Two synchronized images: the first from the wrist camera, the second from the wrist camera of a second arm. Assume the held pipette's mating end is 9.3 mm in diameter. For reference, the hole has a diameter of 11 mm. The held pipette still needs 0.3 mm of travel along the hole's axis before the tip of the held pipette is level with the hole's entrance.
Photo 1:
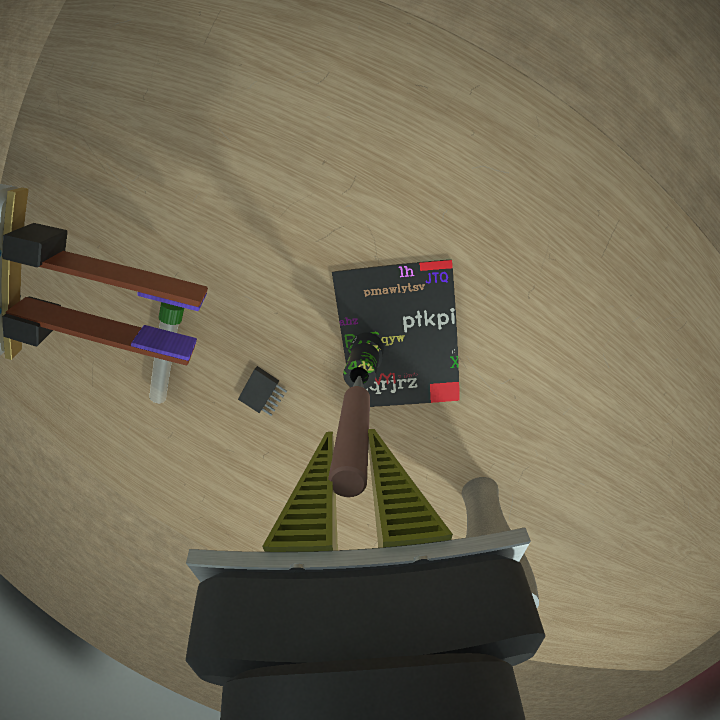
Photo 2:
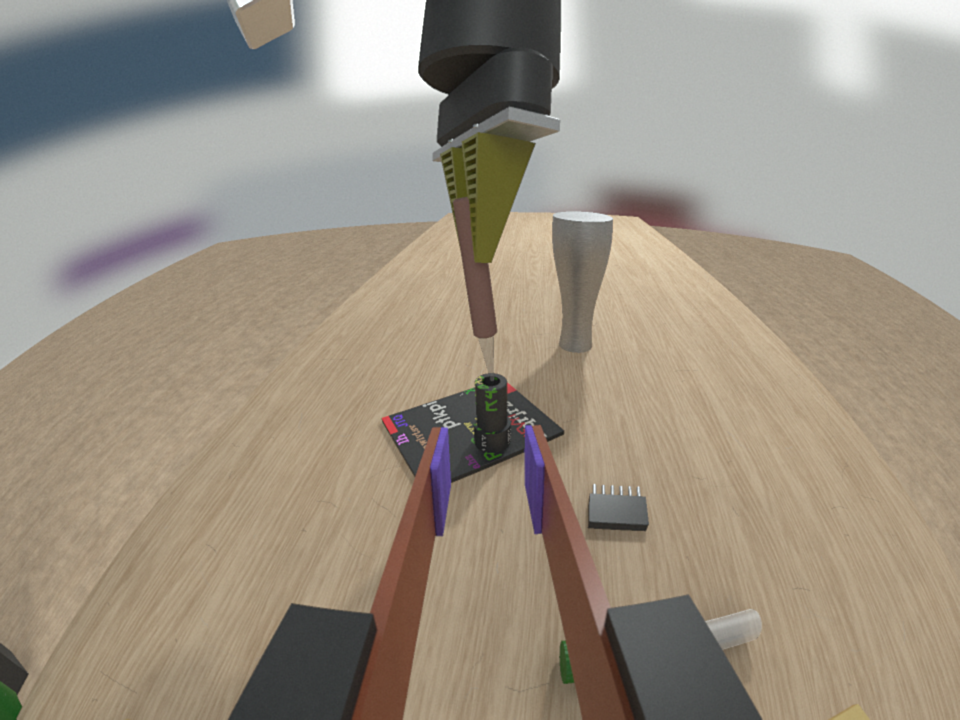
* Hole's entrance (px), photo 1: [359, 375]
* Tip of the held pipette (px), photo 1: [359, 377]
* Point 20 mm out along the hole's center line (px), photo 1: [354, 391]
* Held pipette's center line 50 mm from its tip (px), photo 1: [354, 416]
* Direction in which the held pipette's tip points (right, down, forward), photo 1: [0.04, -0.31, 0.95]
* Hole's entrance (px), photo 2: [490, 381]
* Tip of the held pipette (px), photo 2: [492, 380]
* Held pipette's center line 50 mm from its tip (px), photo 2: [480, 296]
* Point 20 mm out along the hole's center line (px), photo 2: [490, 349]
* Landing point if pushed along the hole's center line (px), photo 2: [492, 380]
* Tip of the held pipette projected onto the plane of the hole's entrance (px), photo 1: [359, 377]
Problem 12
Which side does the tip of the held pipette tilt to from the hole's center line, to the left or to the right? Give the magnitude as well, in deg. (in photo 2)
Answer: Right, 6°
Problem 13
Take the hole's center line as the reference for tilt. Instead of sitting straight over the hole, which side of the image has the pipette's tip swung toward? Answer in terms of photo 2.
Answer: Right
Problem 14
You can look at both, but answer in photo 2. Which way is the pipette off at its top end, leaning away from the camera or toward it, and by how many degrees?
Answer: Away from the camera, 3°
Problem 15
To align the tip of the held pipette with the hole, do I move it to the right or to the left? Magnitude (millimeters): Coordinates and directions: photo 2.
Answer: Left, 0.7 mm
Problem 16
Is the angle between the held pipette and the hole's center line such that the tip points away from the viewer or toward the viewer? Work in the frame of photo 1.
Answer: Away
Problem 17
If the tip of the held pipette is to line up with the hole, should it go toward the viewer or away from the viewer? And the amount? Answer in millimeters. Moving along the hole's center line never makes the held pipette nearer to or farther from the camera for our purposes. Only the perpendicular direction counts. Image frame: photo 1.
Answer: Toward, 0.8 mm
